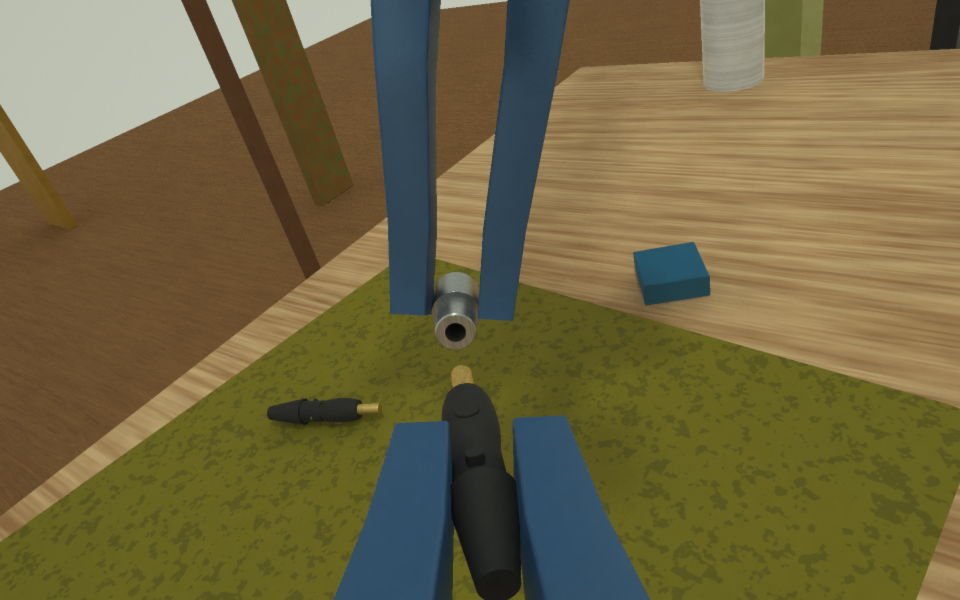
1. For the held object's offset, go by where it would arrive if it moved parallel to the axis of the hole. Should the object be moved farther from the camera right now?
Yes

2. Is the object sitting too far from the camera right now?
No

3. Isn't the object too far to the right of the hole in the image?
Yes

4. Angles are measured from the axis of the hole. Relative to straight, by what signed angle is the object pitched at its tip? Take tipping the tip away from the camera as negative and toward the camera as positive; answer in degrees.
+3°

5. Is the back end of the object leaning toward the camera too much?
No

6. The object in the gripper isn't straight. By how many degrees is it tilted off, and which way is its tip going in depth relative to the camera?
3°, tip toward the camera

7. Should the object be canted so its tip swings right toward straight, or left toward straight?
Right

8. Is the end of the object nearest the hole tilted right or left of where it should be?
left

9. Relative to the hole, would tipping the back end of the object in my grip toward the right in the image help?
No
